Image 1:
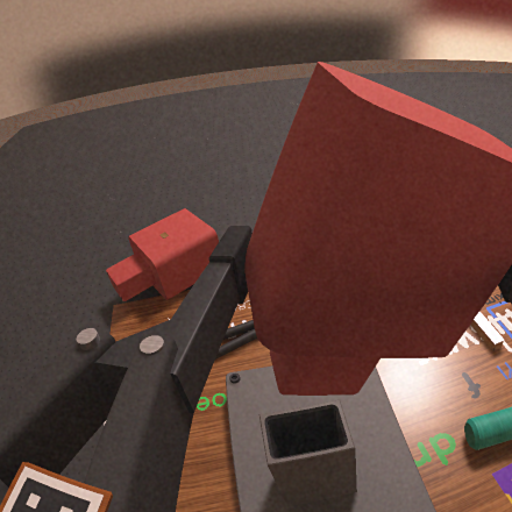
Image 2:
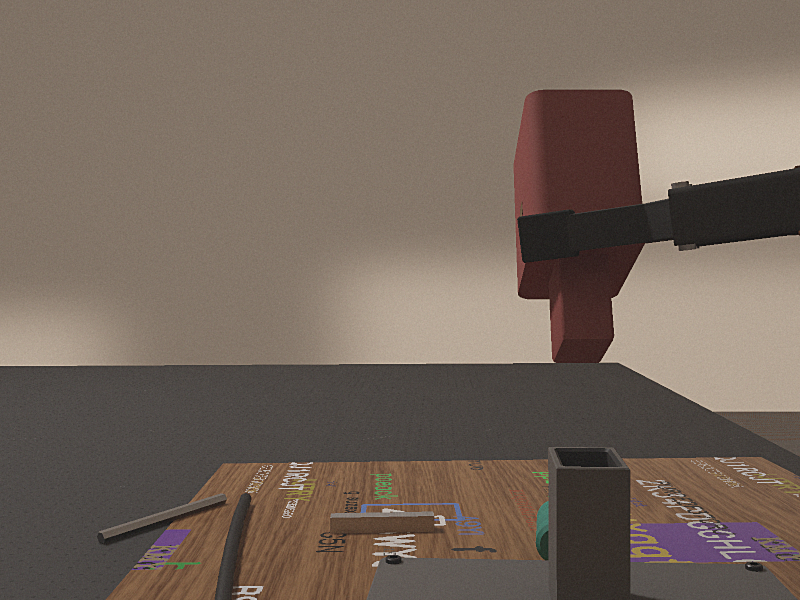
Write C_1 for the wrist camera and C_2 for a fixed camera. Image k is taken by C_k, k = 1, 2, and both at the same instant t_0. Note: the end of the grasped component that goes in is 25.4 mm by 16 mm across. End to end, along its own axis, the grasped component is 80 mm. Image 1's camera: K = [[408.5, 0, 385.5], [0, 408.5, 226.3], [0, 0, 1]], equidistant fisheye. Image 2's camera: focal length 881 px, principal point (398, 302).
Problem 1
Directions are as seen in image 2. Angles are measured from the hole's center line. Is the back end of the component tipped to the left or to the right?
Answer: left

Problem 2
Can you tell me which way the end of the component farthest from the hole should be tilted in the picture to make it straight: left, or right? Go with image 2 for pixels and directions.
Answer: Right

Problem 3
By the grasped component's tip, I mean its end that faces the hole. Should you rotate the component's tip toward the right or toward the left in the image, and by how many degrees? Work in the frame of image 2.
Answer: Toward the left, 3°

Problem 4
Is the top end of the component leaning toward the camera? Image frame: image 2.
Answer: No

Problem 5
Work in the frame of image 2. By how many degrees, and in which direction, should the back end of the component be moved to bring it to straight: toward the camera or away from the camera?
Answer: 24°, toward the camera

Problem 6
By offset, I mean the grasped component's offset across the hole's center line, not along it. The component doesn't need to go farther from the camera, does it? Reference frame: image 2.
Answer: No, it doesn't.

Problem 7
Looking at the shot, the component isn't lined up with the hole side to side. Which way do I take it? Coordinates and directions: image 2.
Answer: Right
